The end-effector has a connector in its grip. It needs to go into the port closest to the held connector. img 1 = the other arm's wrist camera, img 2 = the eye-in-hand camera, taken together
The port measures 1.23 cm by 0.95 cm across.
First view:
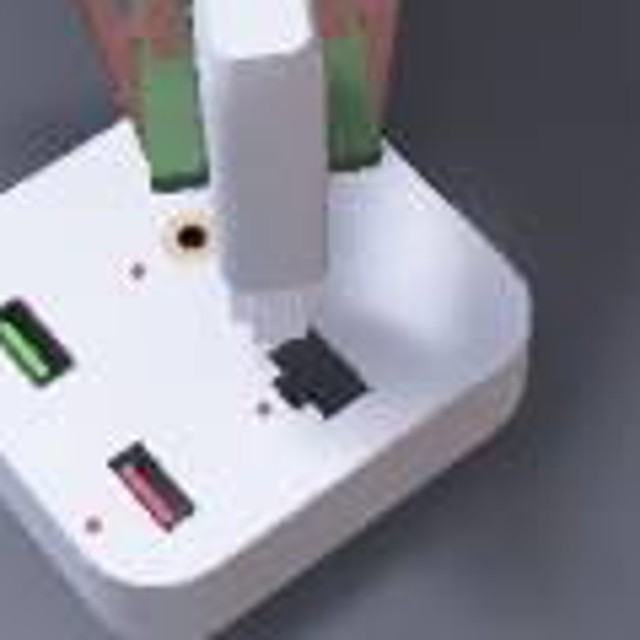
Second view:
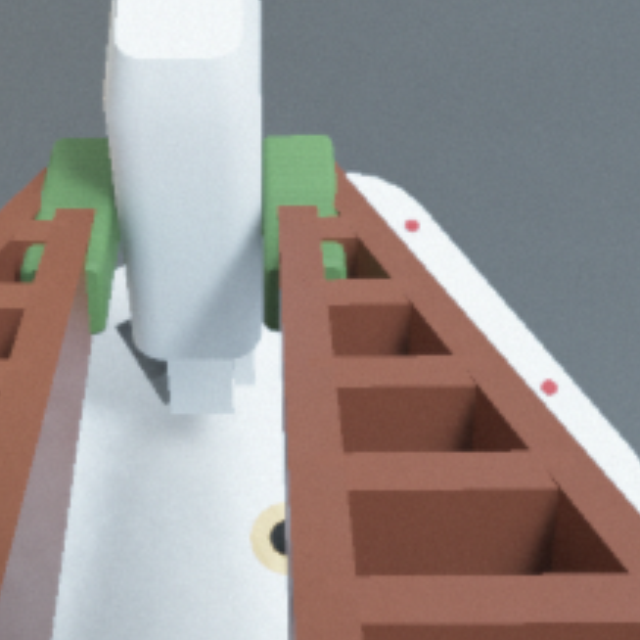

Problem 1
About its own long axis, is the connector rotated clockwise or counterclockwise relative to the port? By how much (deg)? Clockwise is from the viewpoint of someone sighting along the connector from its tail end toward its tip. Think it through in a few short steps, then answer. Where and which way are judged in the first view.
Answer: Across its tip, its midline runs from (238, 306) to (308, 298)
Matched to the port, that would run from (245, 321) to (301, 283)
So it's rolled about 31° clockwise
=> clockwise, 31 deg
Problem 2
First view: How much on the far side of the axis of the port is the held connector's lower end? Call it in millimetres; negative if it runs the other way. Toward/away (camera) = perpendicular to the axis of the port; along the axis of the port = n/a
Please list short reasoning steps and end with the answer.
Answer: The first view: tip at (273, 302), port at (318, 372)
The second view: tip at (204, 367), port at (166, 350)
Let g be the gap along the axis, d the offset away from the first view's camera, and s the offset to the right in the first view
s ≈ -5.2 mm
In the first view it looks 8.8 mm out along the axis: 0.53 g + 0.85 d + 0.01 s = 8.8
In the second view it looks -2.2 mm out along the axis: 0.54 g - 0.82 d + 0.17 s = -2.2
Solving: g = 6.9 mm, d = 6.1 mm
=> +6.1
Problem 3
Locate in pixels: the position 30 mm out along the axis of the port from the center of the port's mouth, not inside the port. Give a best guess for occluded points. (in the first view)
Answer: (314, 232)
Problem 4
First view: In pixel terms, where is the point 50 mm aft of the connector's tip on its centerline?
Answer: (257, 38)
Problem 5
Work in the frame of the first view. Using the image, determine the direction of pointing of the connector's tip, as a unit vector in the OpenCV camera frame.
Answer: [0.02, 0.59, 0.81]
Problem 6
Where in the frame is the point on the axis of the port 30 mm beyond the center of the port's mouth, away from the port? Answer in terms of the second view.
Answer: (150, 185)
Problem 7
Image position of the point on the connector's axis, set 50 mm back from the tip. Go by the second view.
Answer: (183, 44)
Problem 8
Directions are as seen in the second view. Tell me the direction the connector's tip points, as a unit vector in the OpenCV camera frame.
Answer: [0.02, 0.69, 0.72]
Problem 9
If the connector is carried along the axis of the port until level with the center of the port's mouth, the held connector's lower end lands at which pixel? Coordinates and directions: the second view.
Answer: (206, 401)
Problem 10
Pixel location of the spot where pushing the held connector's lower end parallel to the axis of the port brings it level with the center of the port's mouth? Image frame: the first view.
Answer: (275, 332)
